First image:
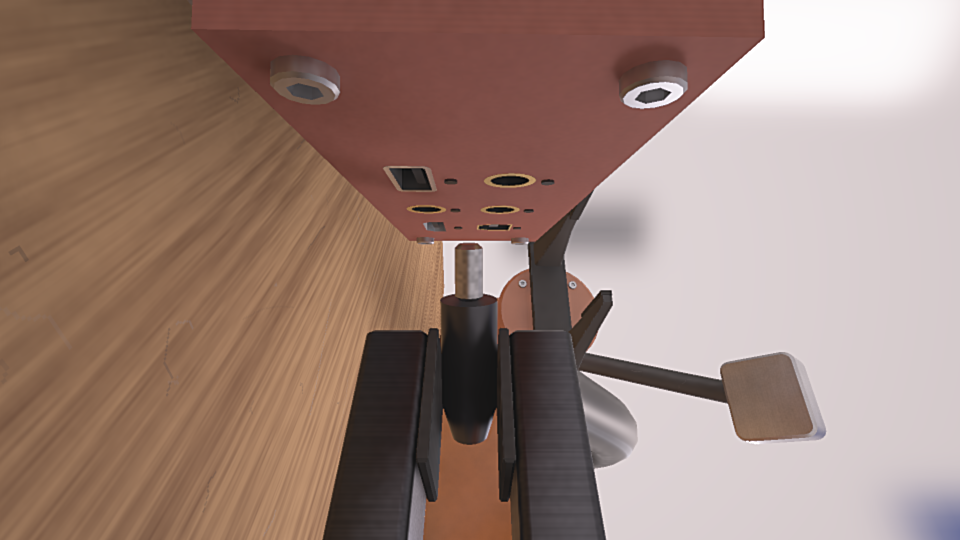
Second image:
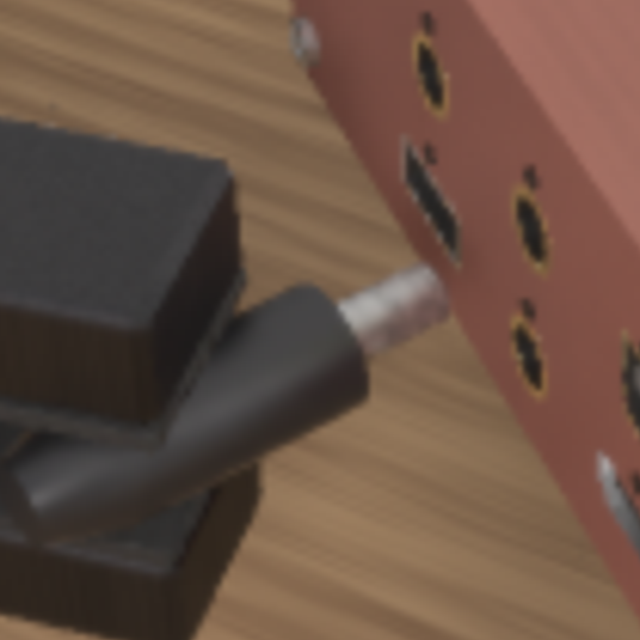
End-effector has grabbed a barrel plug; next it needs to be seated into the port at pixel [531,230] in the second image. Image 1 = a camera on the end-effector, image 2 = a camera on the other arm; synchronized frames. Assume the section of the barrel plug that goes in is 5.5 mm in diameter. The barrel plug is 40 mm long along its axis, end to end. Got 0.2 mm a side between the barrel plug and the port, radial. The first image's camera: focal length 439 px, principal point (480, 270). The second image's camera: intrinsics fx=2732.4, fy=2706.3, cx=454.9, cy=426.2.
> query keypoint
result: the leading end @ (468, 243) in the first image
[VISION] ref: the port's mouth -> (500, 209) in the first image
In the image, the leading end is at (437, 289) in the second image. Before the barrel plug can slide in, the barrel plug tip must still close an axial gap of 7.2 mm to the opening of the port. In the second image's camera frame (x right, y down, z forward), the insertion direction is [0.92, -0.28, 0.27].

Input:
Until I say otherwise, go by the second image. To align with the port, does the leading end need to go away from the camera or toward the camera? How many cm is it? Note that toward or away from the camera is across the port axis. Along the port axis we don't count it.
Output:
Toward, 0.63 cm
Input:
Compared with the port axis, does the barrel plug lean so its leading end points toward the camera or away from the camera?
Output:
Away
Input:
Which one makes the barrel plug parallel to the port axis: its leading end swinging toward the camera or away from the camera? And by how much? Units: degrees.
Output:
Toward, 11°
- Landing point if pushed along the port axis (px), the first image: (468, 206)
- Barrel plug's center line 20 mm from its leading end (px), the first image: (469, 343)
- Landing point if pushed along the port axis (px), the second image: (517, 265)
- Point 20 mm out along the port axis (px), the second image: (299, 297)
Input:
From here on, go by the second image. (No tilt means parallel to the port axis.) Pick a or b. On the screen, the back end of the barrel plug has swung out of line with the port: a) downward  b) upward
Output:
a
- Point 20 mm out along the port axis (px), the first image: (500, 310)
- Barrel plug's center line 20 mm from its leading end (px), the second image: (236, 392)
